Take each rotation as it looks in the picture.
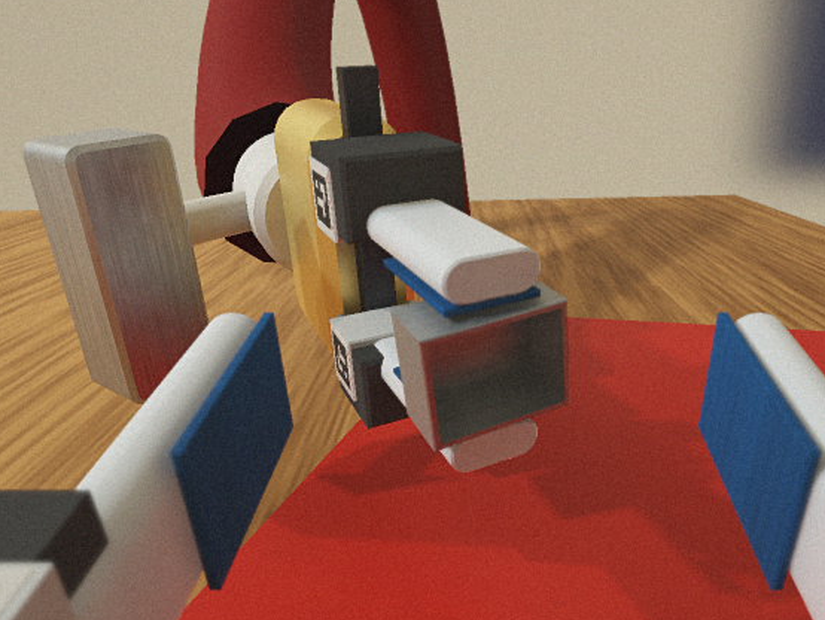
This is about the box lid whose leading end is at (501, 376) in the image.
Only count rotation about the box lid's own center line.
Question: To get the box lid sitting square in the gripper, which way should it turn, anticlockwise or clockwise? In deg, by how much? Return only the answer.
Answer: 4 degrees clockwise
